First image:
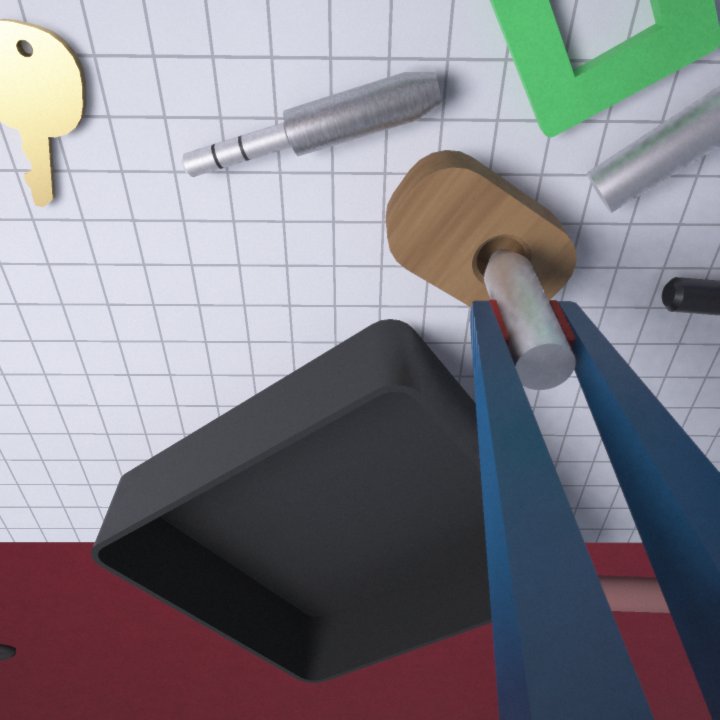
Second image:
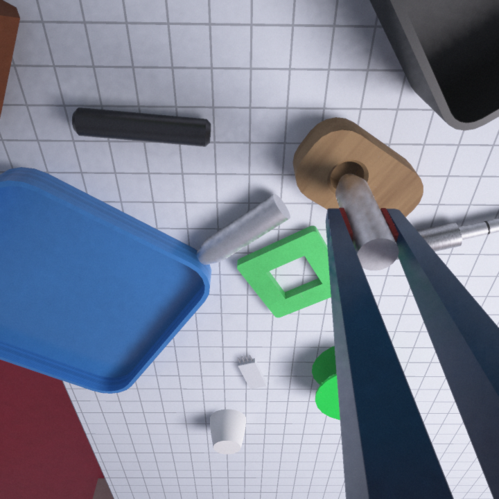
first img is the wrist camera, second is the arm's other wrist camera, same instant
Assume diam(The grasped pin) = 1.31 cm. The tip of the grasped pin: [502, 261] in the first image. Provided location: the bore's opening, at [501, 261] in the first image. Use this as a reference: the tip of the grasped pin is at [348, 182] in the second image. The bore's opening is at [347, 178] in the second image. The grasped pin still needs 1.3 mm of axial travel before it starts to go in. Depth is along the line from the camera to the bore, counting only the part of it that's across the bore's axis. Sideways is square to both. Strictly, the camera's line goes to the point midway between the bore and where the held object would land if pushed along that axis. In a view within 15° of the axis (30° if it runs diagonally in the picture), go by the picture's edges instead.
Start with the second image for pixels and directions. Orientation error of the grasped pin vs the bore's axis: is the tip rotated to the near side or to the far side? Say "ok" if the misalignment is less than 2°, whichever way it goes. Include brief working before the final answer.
If it were straight, the grasped pin would be seen about 31° from end-on
It's seen about 31° from end-on
Its tail end leans 31 - 31 = 0°
Final answer: ok
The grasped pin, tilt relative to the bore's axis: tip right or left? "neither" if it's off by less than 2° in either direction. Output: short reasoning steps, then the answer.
Tip at [348, 182]
30 mm back along its center line: [365, 223]
If it were straight, that would be at [364, 223]
The difference has a component of 0.1 px right
At about 2.98 px/mm, that's 0.1 / 2.98 = 0.0 mm
Its tail end leans asin(0.0 / 30) = 0° that way
Final answer: neither
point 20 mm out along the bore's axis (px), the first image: [516, 299]
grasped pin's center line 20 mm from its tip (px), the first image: [518, 299]
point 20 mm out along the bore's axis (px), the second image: [358, 204]
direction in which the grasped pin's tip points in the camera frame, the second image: [-0.01, -0.61, 0.79]
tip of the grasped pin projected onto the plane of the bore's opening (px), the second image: [347, 180]
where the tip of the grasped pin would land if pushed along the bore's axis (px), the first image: [501, 258]
